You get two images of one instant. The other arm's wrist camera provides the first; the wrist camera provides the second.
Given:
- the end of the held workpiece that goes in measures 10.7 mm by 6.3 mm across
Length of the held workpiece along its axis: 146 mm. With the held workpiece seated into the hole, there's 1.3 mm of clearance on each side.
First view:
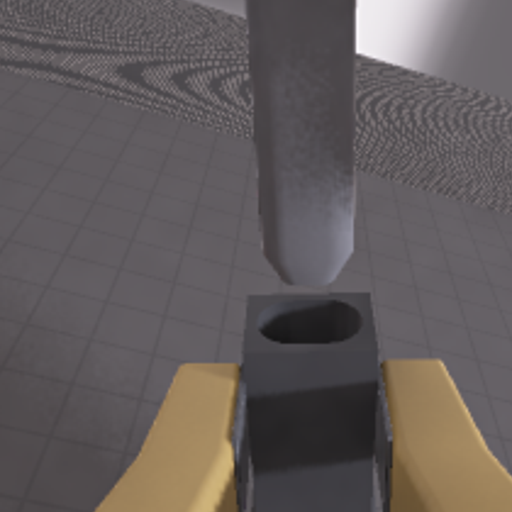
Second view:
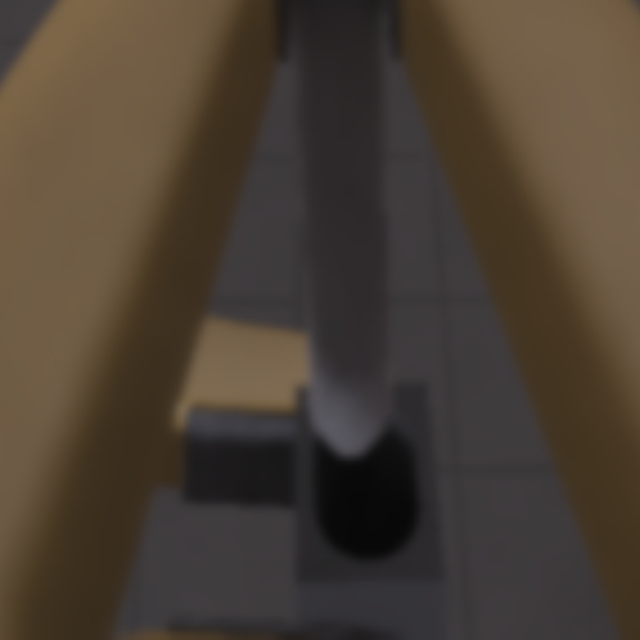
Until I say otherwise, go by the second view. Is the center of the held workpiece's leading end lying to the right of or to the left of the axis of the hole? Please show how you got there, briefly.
Leading end at (349, 416), hole at (365, 476)
Gap along the axis ≈ 7.5 mm
Pushed straight in, it lands at (352, 476)
Its miss has a component of 13.5 px left
Scale that way ≈ 11.81 px/mm
Offset = 13.5 / 11.81 = 1.1 mm
Answer: left
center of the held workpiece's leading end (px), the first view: (308, 276)
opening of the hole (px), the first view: (309, 320)
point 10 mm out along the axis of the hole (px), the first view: (307, 253)
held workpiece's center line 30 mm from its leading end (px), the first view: (301, 18)
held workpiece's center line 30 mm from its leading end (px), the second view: (341, 138)
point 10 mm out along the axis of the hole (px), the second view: (362, 395)
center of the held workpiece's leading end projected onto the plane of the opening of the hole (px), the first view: (309, 326)
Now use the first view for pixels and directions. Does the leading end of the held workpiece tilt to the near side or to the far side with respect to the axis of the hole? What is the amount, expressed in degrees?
0 degrees
